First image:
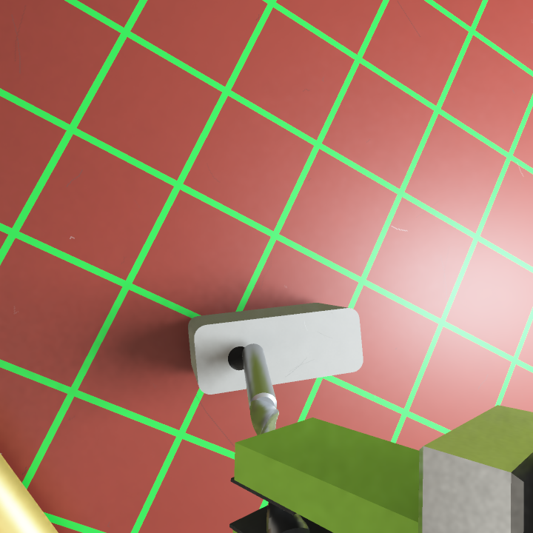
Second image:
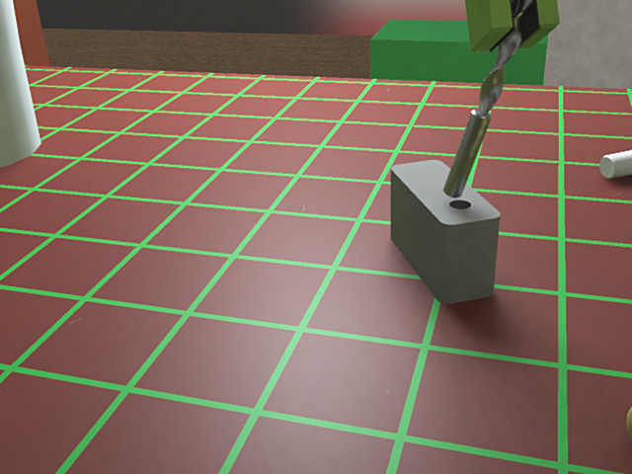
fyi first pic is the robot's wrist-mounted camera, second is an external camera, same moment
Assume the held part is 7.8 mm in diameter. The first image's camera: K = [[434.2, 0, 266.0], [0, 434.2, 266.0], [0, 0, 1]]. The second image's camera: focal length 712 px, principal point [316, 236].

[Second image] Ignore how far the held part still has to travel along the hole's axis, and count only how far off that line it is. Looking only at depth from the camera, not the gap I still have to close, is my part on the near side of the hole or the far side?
It's on the far side.
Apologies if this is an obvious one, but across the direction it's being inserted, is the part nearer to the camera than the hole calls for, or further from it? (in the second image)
further
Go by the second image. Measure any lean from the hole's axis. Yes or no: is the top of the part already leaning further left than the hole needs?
no
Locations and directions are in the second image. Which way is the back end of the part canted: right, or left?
It's canted right.
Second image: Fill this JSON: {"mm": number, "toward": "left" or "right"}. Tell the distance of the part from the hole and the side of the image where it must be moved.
{"mm": 3.6, "toward": "right"}
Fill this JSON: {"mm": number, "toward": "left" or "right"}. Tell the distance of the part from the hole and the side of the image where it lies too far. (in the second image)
{"mm": 3.6, "toward": "left"}
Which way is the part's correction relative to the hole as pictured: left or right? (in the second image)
Right
